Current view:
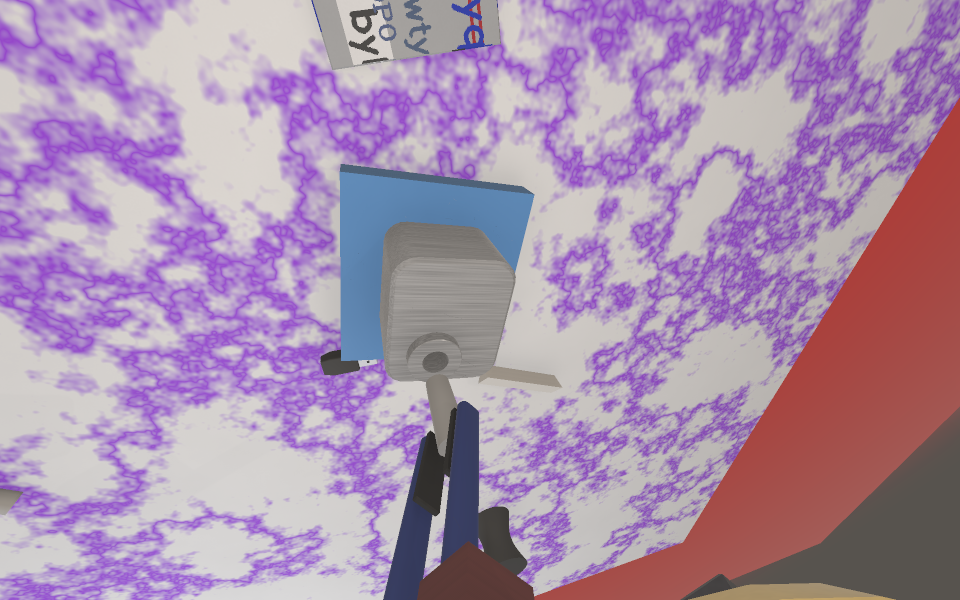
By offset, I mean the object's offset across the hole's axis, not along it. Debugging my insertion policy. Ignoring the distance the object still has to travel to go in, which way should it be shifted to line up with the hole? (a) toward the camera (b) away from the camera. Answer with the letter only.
a
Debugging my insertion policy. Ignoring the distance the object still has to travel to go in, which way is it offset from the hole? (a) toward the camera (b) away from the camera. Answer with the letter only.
b
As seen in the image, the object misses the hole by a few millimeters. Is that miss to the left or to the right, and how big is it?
To the left, 1.9 mm
